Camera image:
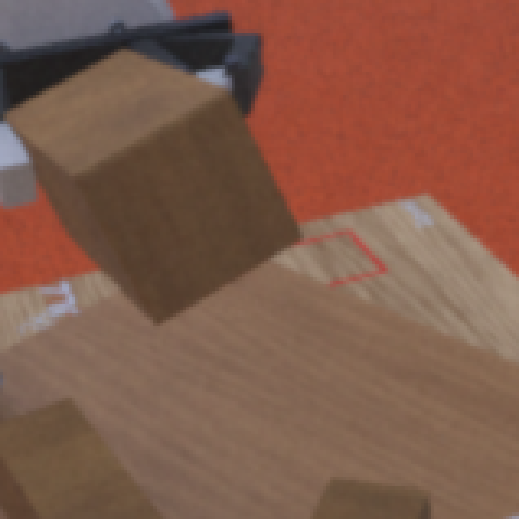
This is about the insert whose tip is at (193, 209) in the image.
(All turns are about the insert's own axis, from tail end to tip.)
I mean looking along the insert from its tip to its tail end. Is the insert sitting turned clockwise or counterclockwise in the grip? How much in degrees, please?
17 degrees counterclockwise
